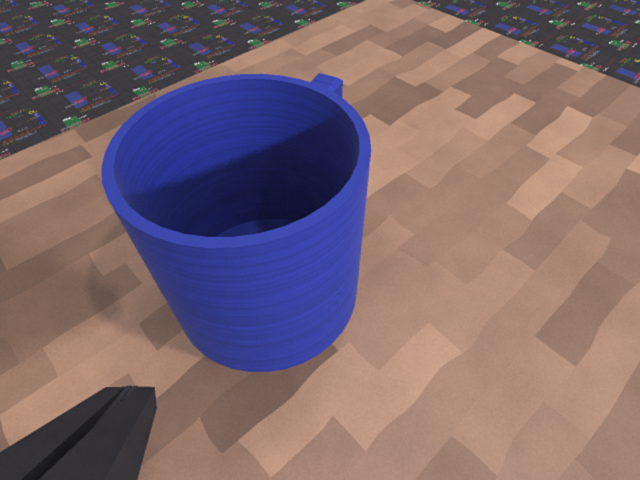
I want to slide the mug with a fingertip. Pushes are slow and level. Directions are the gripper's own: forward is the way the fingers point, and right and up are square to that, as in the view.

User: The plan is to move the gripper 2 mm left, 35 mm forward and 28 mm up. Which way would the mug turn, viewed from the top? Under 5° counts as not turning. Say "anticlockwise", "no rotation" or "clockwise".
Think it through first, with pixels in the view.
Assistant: The push goes from (133, 394) to (164, 268).
In the view, it goes mostly up.
The center of mass is at (265, 229). Projected to the push's height, it's at (263, 218).
The push's line passes left of the center of mass.
Pushing up, left of the center of mass, turns it clockwise.
Answer: clockwise

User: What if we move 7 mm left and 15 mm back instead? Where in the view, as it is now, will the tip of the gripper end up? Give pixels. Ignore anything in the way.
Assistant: (80, 428)

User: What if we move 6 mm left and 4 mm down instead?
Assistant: (114, 406)
